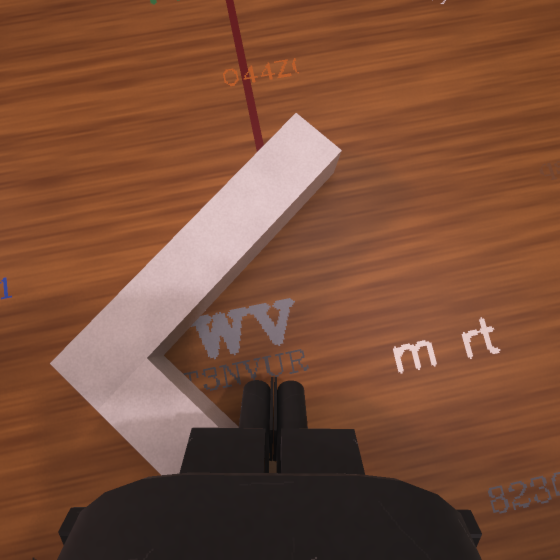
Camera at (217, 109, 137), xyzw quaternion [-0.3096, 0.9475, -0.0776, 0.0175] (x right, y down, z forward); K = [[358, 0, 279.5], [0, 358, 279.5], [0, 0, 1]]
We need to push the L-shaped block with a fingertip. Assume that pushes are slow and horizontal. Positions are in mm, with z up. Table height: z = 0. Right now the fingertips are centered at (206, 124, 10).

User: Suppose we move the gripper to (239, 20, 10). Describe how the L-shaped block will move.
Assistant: It slides along with almost no turn.

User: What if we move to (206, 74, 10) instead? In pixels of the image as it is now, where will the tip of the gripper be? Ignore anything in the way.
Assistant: (356, 274)

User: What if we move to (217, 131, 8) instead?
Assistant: (236, 388)
